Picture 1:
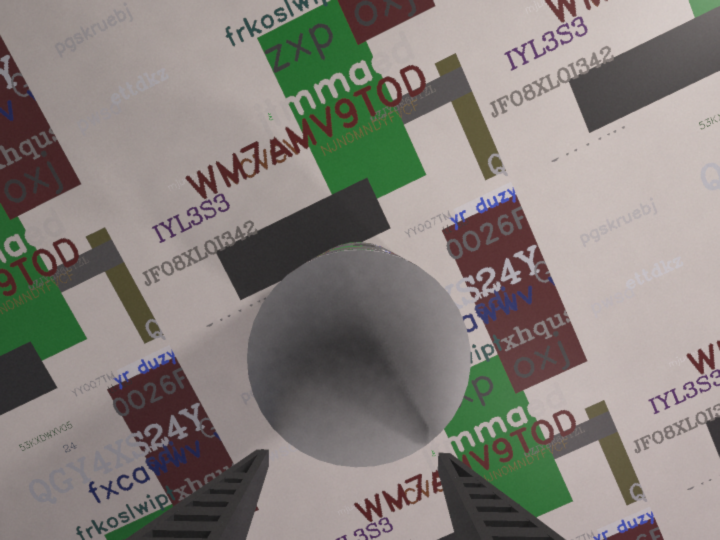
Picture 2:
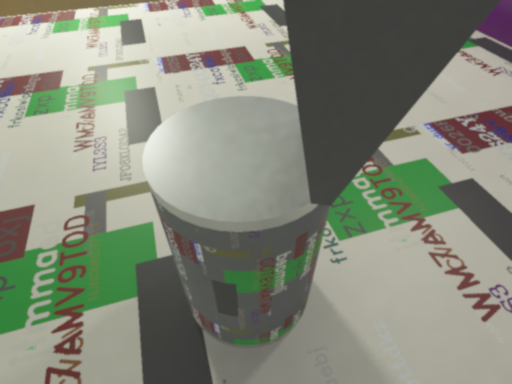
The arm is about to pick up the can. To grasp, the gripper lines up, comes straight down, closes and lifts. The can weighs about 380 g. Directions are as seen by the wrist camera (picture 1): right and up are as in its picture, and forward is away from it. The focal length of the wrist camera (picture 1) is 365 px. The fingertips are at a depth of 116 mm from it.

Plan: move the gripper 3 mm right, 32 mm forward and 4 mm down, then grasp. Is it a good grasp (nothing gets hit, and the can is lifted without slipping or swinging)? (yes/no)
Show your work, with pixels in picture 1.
Open fingertips: (295, 426) and (427, 429)
Their height above the table: 85 mm
Way in: clear.
The fingers overlap it by 25 mm from their tips.
They meet a corner or a slope.
That's too steep for friction to hold.
Answer: no

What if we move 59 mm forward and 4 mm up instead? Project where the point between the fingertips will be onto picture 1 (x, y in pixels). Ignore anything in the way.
(355, 387)

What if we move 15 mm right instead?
(399, 459)

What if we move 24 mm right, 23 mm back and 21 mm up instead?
(445, 423)

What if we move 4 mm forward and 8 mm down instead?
(353, 476)
